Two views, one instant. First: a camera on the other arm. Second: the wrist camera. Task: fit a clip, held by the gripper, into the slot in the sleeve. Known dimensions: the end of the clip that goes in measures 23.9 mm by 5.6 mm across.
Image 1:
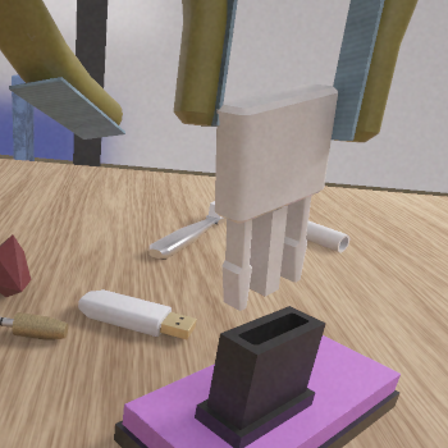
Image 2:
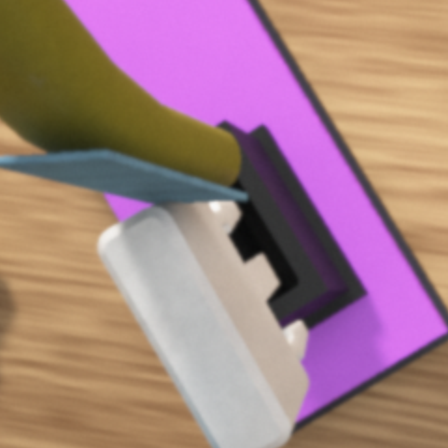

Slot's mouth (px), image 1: (275, 328)
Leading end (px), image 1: (262, 290)
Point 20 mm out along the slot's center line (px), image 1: (291, 258)
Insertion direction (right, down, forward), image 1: [-0.09, 0.89, 0.45]
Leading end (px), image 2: (254, 277)
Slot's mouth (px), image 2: (243, 225)
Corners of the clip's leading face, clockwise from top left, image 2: (198, 219), (233, 200), (309, 334), (275, 352)
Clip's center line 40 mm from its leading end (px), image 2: (201, 332)
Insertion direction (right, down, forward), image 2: [0.20, -0.06, 0.98]
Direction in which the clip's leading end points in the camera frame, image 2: [0.12, -0.21, 0.97]
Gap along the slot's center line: 13.3 mm
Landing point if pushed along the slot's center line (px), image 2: (273, 278)
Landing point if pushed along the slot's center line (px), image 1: (252, 337)

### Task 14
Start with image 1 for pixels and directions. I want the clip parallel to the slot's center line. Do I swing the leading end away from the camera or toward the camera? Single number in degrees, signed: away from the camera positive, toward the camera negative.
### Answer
-8

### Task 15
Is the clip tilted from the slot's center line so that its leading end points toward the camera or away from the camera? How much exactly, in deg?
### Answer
Away, 8 degrees

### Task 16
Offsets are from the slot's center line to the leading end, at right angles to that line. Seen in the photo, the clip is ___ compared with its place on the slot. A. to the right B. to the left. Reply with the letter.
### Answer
B

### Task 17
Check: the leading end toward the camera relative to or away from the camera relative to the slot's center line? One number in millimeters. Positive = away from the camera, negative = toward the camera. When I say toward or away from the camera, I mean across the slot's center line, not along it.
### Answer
-7.9

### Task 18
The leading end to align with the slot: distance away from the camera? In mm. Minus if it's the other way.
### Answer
7.9

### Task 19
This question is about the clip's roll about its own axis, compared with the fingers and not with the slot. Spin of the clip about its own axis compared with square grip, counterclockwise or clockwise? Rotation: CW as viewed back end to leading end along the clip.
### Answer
Counterclockwise

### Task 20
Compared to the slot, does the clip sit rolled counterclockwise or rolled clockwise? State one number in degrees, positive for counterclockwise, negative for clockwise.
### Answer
-3

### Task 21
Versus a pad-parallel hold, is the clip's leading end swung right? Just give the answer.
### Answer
Yes
